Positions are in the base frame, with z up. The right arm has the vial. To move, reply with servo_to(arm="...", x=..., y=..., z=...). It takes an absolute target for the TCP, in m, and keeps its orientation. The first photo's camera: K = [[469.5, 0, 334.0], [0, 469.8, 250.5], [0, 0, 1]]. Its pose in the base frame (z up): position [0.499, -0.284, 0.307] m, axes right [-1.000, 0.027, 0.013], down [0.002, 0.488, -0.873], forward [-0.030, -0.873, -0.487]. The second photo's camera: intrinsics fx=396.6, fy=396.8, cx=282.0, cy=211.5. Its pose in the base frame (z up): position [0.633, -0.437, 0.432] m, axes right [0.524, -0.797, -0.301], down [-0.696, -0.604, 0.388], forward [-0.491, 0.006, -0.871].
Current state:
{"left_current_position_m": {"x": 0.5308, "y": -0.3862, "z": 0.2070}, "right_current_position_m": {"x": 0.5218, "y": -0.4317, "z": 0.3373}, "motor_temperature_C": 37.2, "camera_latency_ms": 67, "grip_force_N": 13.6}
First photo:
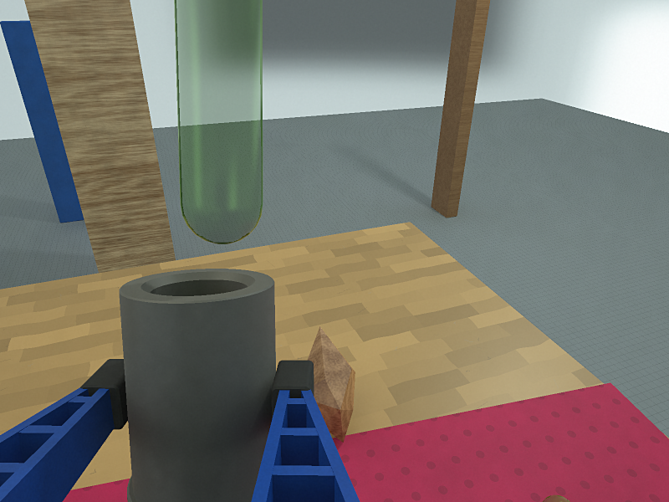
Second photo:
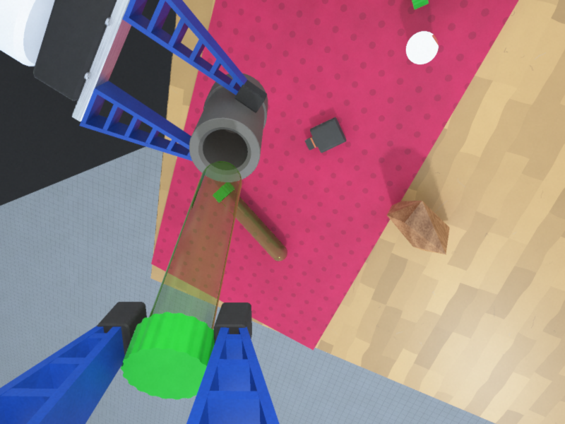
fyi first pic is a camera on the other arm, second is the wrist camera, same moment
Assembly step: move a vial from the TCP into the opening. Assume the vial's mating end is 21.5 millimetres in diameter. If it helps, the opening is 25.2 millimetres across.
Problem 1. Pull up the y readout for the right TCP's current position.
-0.4317
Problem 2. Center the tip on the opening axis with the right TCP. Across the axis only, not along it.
servo_to(arm="right", x=0.5275, y=-0.4280, z=0.3387)
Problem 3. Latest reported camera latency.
67 ms
